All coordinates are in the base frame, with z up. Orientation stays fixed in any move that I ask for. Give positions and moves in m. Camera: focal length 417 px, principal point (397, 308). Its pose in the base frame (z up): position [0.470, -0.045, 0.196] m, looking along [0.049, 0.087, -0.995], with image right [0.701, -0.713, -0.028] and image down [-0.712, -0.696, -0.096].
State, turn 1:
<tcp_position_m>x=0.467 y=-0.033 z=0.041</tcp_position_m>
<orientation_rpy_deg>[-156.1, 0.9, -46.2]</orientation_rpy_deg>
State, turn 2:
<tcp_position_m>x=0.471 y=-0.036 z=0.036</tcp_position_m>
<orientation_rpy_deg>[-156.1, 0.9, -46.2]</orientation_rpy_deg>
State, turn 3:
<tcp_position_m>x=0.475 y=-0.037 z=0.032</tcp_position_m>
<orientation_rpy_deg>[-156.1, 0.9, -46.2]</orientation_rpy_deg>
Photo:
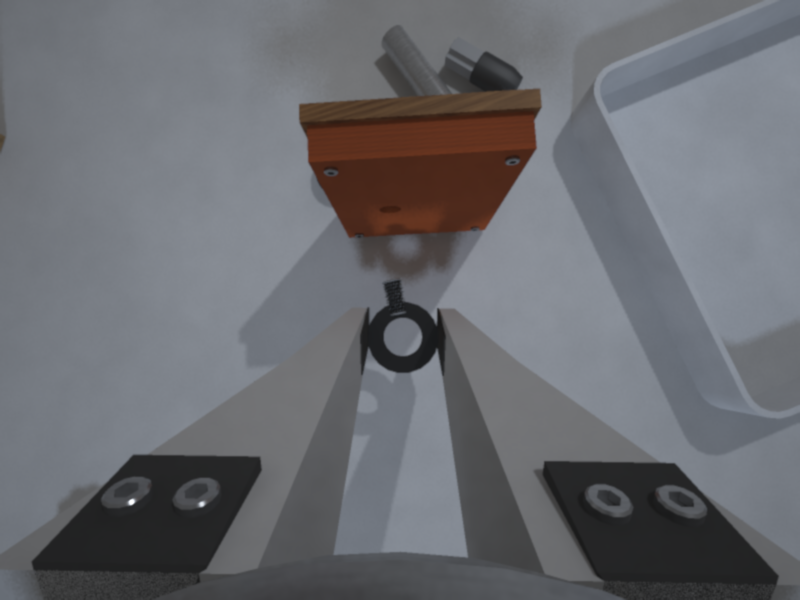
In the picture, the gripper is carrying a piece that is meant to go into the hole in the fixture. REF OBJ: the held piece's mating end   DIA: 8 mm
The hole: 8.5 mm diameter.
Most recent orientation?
[-156.1, 0.9, -46.2]
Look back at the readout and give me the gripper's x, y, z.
x=0.475 y=-0.037 z=0.032
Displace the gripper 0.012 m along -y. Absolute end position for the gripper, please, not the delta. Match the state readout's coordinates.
x=0.475 y=-0.049 z=0.032
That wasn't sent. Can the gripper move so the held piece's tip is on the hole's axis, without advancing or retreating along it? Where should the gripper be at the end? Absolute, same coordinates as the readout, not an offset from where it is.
x=0.476 y=-0.038 z=0.031
